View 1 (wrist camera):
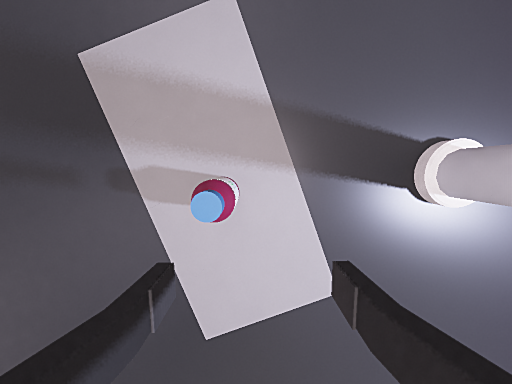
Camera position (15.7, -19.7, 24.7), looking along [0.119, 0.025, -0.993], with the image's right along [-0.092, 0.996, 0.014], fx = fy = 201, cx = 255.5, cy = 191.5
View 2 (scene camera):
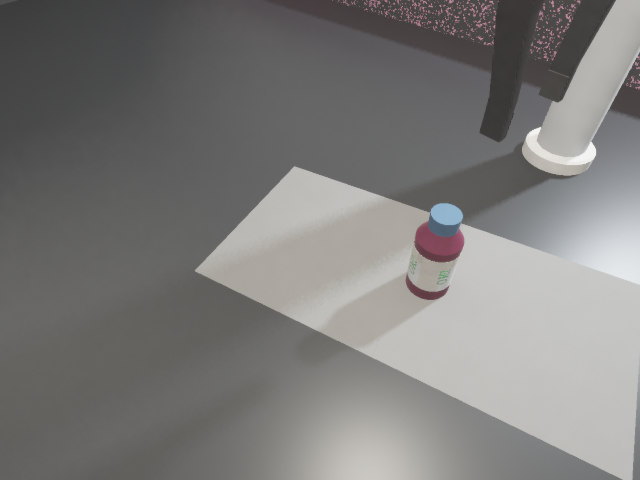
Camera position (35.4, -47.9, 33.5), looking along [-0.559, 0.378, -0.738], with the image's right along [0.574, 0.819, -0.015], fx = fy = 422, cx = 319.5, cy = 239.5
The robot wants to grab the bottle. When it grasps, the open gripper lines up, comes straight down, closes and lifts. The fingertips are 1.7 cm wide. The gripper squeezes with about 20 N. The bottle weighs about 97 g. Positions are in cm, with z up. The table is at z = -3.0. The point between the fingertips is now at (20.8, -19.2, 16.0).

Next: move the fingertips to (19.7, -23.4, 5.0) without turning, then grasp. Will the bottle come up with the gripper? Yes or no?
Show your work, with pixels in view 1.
Open fingertips: (175, 204) and (248, 204)
Their height above the table: 8.0 cm
Way in: clear.
The fingers overlap it by 2.2 cm from their tips.
Width at the pads: 3.2 cm
Once gripped, the pads press on it about 30° from head-on.
Weight: about 97 g
Center of mass: (217, 197), 0.2 cm horizontally from the middle of where it's gripped
The pads can hold that.
Answer: Yes

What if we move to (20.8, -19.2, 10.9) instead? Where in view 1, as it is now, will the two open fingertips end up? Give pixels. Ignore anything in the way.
(202, 239) and (303, 238)

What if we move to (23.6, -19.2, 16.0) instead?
(172, 336) and (323, 333)

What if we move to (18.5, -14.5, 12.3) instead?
(274, 220) and (386, 219)

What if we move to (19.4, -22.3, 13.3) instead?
(140, 228) and (264, 227)
